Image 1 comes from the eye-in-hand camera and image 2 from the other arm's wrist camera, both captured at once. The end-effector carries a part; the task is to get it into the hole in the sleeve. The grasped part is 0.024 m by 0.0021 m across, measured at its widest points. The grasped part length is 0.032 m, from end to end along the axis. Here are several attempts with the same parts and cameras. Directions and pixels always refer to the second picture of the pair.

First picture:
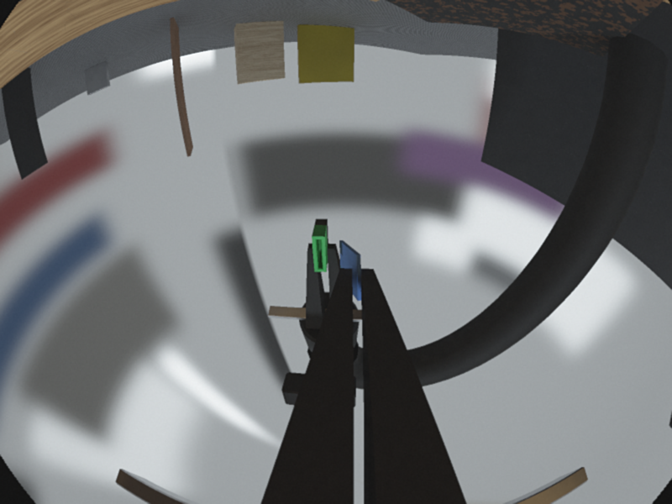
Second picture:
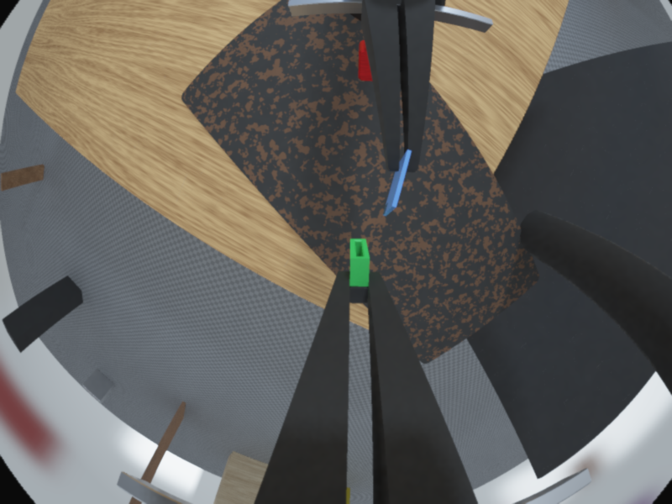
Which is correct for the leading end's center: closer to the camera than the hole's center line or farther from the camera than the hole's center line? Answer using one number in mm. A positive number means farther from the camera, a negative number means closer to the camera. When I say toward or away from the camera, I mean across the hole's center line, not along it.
11.6
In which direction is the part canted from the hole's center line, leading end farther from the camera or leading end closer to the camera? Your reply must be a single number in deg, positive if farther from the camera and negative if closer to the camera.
-24
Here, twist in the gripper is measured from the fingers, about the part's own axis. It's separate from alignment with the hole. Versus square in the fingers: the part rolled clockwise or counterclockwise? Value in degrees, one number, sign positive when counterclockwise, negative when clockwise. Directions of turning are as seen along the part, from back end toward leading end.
3

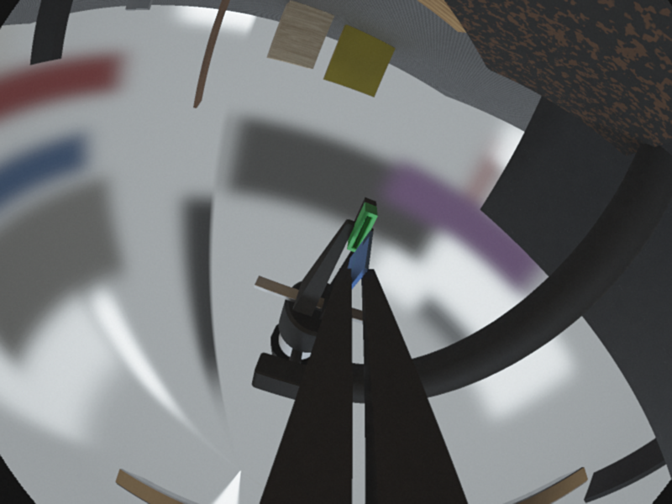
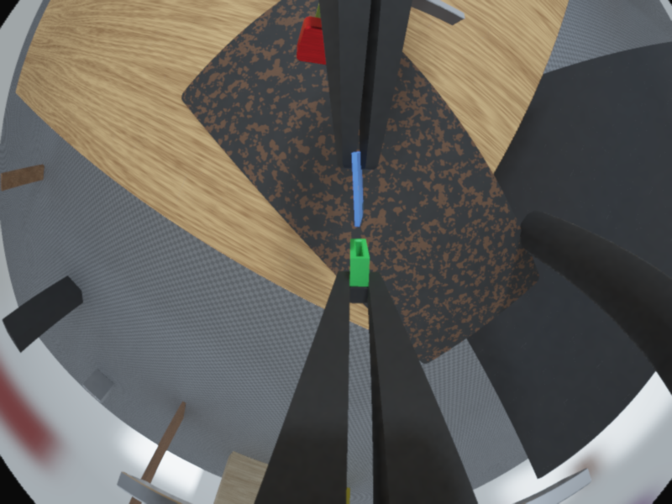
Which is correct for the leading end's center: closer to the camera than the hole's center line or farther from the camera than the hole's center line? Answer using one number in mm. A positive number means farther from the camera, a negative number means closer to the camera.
0.0
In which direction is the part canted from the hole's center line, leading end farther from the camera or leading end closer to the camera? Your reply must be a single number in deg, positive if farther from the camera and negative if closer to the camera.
5
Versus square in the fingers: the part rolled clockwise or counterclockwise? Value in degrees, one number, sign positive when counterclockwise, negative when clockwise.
-27

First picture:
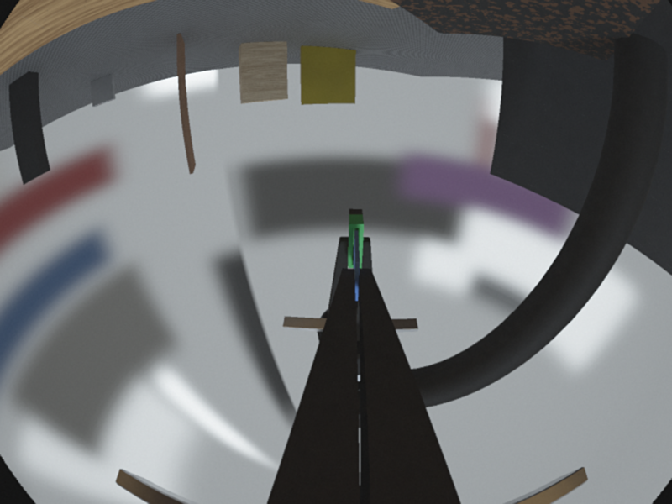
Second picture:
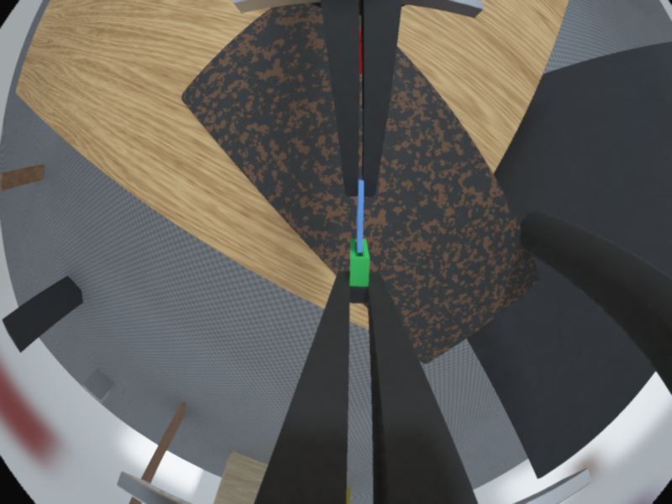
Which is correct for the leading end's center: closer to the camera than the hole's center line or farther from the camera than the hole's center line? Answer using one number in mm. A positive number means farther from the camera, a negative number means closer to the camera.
0.0
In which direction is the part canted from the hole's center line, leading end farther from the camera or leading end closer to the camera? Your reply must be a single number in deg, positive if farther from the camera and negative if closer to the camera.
0
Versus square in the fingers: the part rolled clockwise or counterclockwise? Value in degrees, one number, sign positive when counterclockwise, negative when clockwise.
0
